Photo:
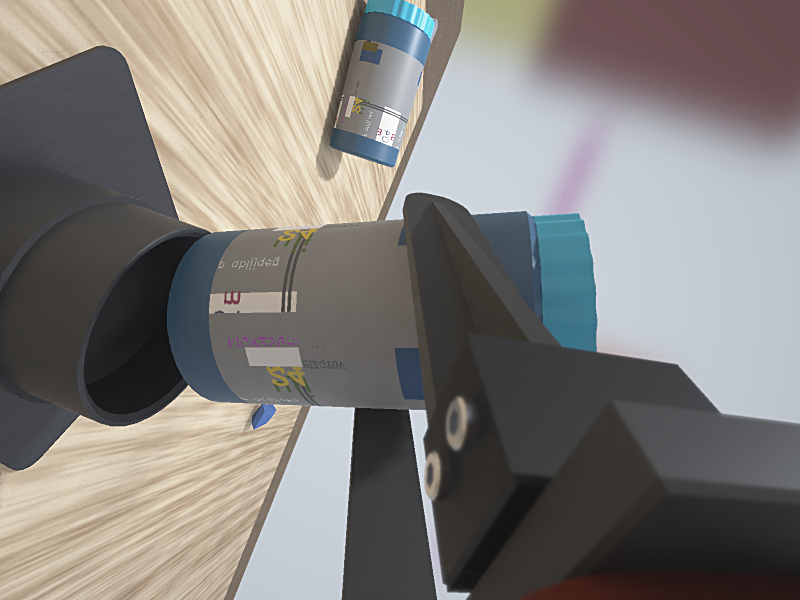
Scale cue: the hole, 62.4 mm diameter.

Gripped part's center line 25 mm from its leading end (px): (289, 315)
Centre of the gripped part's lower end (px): (226, 316)
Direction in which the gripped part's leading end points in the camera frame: [-0.97, 0.02, 0.23]
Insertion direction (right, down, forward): [-0.94, -0.33, 0.10]
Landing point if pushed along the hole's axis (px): (200, 306)
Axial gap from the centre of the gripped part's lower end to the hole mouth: 11 mm

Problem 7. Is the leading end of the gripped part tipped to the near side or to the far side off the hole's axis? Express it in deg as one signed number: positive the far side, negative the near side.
12.6

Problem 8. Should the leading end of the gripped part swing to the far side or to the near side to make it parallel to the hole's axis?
Near side
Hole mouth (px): (172, 326)
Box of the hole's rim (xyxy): [90, 238, 227, 416]
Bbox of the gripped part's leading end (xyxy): [167, 237, 268, 395]

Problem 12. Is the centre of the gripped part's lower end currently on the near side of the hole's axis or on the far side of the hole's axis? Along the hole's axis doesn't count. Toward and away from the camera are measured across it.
Far side

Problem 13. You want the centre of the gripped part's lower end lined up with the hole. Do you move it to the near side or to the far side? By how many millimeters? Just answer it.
Near side, 10 mm

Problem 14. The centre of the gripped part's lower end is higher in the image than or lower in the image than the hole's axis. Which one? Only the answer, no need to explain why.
Higher
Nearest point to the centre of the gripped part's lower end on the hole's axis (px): (200, 337)

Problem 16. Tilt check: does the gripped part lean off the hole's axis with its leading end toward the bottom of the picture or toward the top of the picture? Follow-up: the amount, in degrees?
Down, 18.1°

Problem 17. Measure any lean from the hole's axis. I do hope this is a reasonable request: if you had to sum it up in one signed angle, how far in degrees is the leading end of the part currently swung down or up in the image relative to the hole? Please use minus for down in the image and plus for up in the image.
-18.1°
